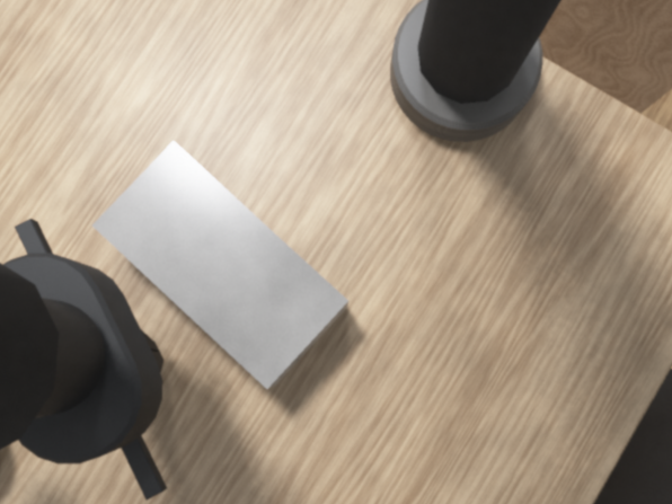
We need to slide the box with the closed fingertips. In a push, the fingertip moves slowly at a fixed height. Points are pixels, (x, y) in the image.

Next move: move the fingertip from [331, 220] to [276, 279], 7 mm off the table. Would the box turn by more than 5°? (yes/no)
yes
